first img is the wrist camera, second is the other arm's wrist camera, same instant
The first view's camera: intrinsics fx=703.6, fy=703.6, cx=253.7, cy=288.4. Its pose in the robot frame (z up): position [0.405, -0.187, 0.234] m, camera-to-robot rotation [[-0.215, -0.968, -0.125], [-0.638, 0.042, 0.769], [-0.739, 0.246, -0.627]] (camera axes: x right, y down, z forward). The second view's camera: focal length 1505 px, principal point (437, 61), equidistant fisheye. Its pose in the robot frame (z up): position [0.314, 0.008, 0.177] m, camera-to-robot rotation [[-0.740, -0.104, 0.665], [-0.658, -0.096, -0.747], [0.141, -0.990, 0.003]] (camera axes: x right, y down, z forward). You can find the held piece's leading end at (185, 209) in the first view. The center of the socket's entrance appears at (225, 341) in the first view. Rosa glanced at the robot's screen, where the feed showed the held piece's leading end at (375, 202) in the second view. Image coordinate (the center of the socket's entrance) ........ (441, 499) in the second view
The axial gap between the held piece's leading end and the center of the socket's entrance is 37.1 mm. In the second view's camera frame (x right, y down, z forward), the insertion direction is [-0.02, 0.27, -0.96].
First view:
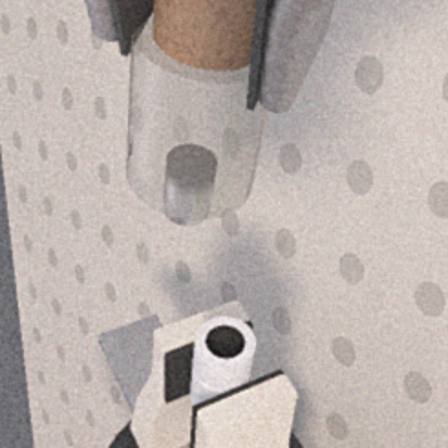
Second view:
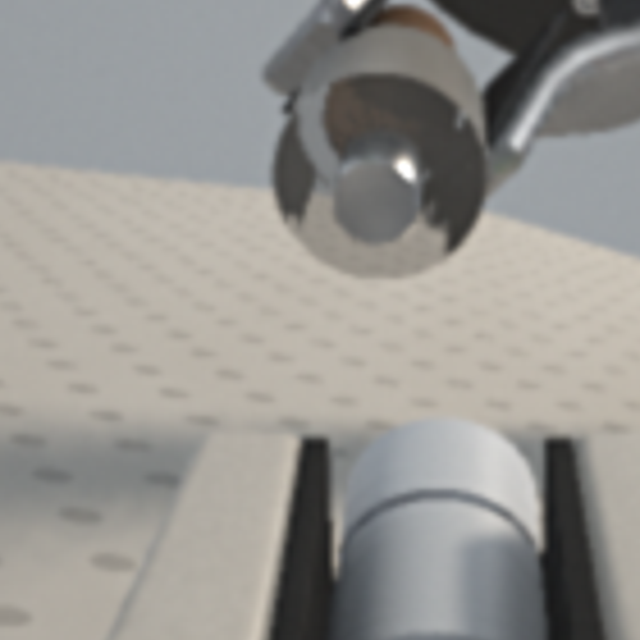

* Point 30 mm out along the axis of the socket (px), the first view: (238, 249)
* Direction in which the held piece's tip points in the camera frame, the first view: [-0.17, 0.62, 0.76]
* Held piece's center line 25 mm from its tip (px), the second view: (387, 133)
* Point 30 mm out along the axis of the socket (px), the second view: (445, 314)
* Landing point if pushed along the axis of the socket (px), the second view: (345, 401)
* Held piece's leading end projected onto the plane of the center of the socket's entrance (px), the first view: (179, 331)
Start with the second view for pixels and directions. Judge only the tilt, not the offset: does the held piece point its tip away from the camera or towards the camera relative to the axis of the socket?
Towards
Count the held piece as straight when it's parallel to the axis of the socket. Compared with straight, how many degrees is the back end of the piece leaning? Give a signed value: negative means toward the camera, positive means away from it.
+4°
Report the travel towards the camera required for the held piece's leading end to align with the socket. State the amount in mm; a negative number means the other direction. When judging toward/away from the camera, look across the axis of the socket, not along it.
-7.0
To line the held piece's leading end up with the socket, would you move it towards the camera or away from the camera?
Away
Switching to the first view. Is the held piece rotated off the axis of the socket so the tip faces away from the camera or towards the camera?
Towards
